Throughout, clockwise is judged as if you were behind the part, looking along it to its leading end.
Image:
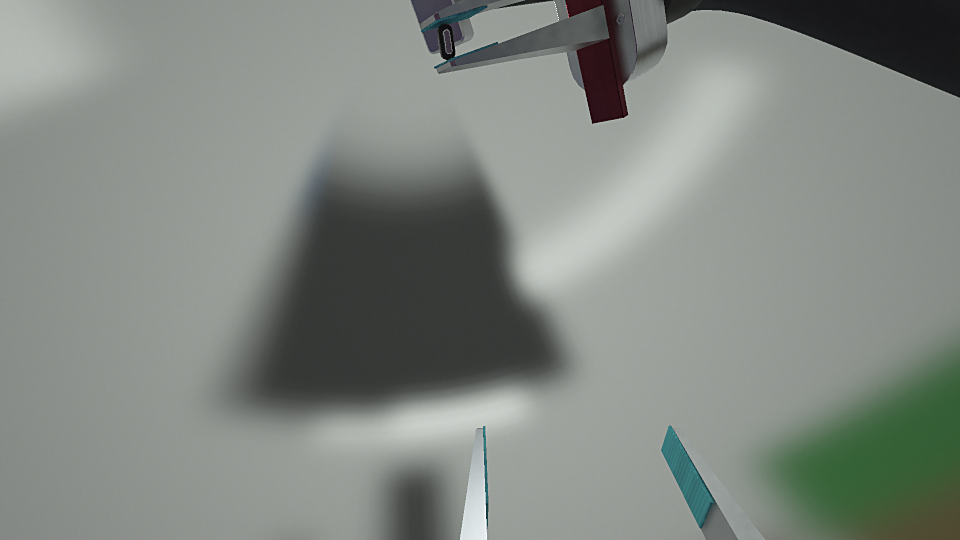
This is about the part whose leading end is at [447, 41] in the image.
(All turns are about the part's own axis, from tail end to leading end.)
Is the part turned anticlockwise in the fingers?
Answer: Yes
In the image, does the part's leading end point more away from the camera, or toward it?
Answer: Toward
